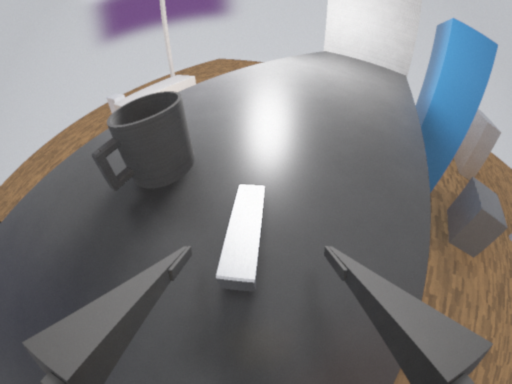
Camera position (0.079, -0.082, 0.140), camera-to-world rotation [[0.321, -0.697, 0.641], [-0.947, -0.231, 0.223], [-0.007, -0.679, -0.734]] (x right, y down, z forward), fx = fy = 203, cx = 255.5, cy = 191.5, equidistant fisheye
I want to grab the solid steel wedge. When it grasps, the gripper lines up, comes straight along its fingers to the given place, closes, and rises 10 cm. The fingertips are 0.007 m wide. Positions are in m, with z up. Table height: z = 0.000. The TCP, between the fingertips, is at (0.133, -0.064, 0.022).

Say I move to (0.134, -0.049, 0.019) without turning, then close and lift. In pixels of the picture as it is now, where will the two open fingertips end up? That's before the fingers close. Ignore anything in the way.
(176, 245) and (302, 247)

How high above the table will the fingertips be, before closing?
0.019 m

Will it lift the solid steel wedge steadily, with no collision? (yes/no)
yes

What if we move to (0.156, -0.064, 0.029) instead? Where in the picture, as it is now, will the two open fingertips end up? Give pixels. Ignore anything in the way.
(204, 217) and (329, 217)

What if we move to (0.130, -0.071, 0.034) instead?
(194, 249) and (339, 248)

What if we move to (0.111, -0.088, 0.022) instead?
(210, 293) and (354, 288)

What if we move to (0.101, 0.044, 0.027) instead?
(76, 229) and (156, 240)

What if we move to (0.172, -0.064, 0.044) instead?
(211, 186) and (338, 187)
